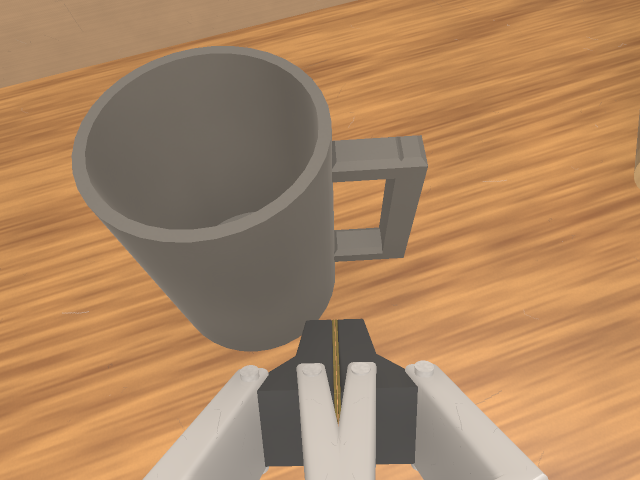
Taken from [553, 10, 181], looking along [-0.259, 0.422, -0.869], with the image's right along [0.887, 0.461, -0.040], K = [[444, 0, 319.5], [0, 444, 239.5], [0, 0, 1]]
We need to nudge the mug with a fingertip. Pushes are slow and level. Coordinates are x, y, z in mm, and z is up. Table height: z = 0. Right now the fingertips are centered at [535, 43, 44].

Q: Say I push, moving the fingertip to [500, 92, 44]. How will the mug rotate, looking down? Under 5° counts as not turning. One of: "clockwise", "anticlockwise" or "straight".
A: anticlockwise

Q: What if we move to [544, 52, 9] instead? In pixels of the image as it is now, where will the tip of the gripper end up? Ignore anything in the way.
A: [367, 369]

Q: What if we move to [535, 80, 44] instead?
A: [383, 257]
